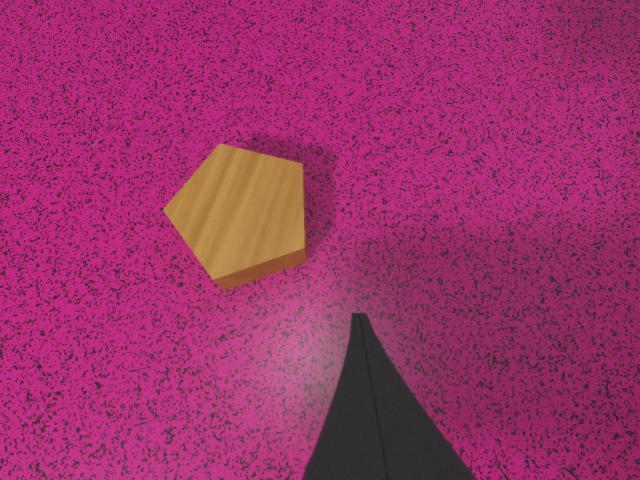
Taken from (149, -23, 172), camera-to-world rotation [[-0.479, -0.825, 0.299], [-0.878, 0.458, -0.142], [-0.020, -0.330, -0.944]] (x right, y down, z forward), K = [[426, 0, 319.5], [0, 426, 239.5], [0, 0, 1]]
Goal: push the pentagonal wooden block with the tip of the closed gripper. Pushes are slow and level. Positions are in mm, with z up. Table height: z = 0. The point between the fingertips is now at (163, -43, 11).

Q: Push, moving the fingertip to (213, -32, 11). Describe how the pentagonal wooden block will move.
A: It slides, and turns counterclockwise by about 5° (seen from above).

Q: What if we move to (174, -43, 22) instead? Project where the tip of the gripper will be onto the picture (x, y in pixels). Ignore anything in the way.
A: (344, 295)
